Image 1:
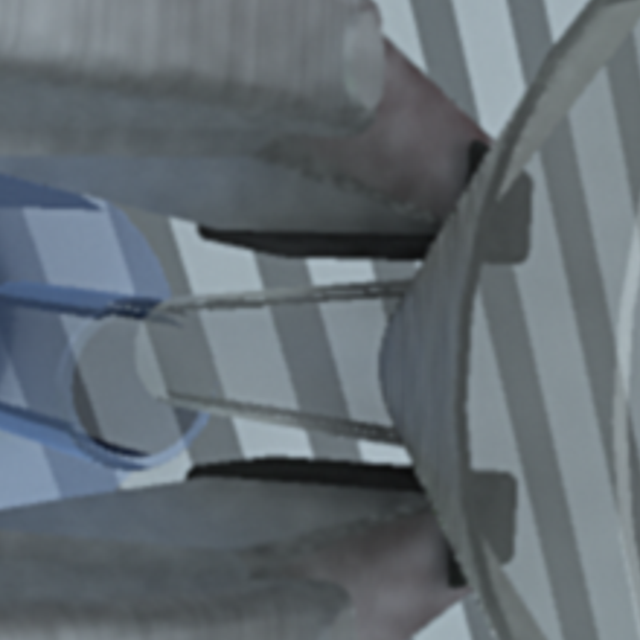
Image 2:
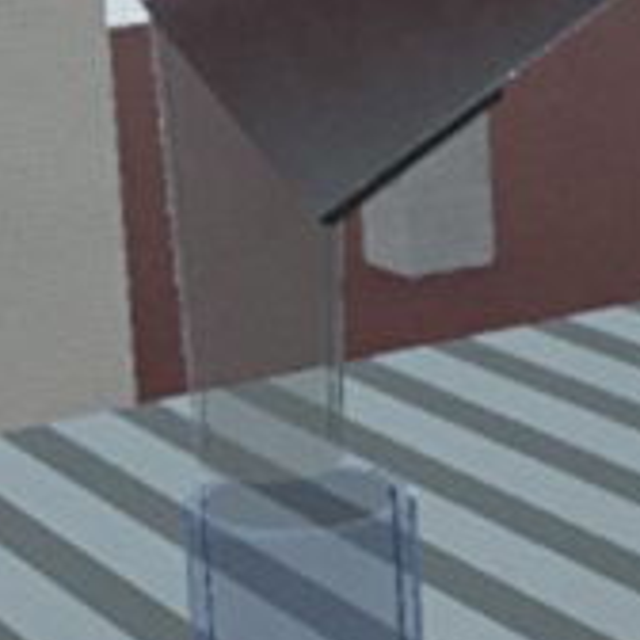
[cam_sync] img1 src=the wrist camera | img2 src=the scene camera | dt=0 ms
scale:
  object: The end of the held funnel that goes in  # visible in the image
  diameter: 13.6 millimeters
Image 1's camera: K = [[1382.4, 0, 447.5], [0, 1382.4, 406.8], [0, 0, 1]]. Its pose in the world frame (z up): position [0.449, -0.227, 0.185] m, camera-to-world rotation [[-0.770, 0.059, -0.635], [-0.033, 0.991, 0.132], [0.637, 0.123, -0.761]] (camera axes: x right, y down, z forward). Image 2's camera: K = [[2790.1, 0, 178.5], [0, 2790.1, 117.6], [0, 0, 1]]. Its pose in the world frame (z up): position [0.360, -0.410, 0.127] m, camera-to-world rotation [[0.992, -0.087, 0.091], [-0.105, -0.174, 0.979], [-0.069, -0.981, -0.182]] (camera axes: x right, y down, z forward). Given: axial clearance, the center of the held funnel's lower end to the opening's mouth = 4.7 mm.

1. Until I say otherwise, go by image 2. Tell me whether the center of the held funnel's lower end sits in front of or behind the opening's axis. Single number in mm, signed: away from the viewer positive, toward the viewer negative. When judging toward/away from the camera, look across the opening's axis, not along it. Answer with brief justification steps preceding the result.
Image 2: tip at (271, 455), opening at (298, 497)
Image 1: tip at (185, 352), opening at (141, 384)
Let g be the gap along the axis, d the offset away from image 2's camera, and s the offset to the right in image 2
s ≈ -1.8 mm
In image 2 it looks 3.2 mm out along the axis: 0.95 g + 0.32 d = 3.2
In image 1 it looks -4.1 mm across the axis (down is positive): 0.99 d + 0.14 s = -4.1
Solving: g = 4.7 mm, d = -3.9 mm
Final answer: -3.9

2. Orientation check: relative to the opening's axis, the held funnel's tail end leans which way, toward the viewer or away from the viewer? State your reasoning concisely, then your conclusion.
Tip at (271, 455)
20 mm back along its center line: (254, 194)
If it were straight, that would be at (253, 189)
The difference has a component of 4.0 px toward the viewer
At about 2.92 px/mm, that's 4.0 / 2.92 = 1.4 mm
Its tail end leans asin(1.4 / 20) = 4° that way, so its tip points away from the viewer
Final answer: Toward

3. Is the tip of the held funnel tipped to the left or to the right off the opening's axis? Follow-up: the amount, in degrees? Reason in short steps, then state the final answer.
Tip at (271, 455)
20 mm back along its center line: (254, 194)
If it were straight, that would be at (253, 189)
The difference has a component of 0.3 px to the right
At about 13.89 px/mm, that's 0.3 / 13.89 = 0.0 mm
Its tail end leans asin(0.0 / 20) = 0° that way
Final answer: 0°

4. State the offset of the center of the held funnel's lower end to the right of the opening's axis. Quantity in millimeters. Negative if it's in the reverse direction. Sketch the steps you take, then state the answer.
Tip at (271, 455), opening at (298, 497)
Gap along the axis ≈ 4.7 mm
Pushed straight in, it lands at (275, 515)
Its miss has a component of 24.5 px to the left
Scale that way ≈ 13.42 px/mm
Offset = 24.5 / 13.42 = 1.8 mm
Final answer: -1.8

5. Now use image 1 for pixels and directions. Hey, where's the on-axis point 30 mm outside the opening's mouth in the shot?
(309, 424)

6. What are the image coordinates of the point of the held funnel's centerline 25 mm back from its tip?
(332, 359)

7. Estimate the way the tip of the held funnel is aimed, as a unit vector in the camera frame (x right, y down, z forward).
[-0.64, -0.05, 0.76]

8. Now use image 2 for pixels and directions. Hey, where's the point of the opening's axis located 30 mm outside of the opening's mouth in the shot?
(273, 106)

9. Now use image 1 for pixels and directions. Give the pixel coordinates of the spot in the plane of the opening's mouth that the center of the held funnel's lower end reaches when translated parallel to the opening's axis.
(162, 347)
